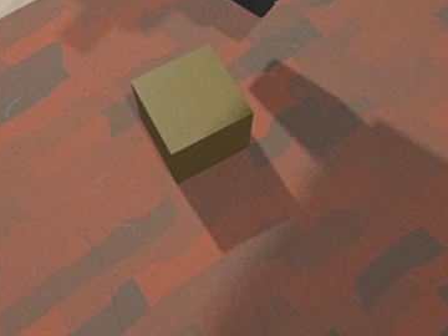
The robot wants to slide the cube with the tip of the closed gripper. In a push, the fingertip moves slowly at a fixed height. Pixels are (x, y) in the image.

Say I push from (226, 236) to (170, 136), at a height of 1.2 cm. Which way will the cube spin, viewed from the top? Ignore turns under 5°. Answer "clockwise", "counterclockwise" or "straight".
clockwise
